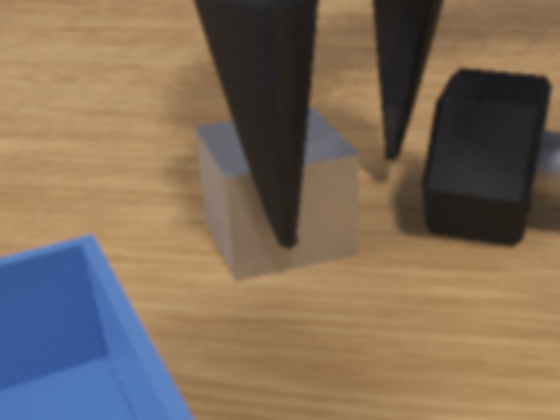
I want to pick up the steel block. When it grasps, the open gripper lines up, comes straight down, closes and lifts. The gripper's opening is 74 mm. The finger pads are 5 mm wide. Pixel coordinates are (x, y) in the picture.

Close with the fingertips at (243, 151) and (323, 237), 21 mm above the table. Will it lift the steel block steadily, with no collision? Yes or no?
Yes
